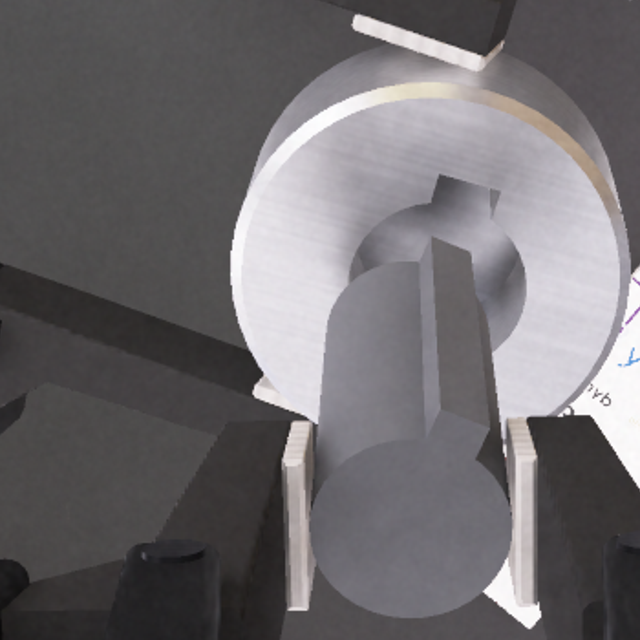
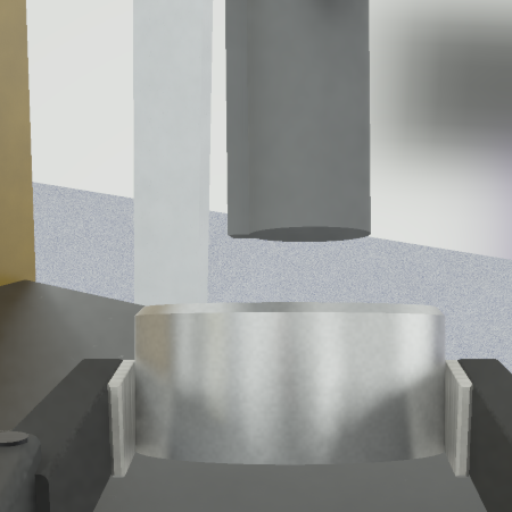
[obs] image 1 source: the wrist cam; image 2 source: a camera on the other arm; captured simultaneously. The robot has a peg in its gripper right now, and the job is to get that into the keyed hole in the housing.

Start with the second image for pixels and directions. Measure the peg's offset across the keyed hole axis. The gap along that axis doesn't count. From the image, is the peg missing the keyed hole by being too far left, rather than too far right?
No
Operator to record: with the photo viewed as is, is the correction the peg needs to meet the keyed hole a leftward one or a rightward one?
Leftward
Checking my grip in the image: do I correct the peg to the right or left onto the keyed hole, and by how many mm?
Left, 2.8 mm
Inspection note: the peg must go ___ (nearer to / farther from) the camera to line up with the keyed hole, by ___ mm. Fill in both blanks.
Farther from, 2.7 mm
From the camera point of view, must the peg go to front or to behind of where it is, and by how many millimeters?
To behind, 2.7 mm
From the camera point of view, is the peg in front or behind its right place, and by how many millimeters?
In front, 2.7 mm
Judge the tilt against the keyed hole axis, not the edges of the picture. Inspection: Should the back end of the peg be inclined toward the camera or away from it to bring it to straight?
The back end should be inclined 2° toward the camera.
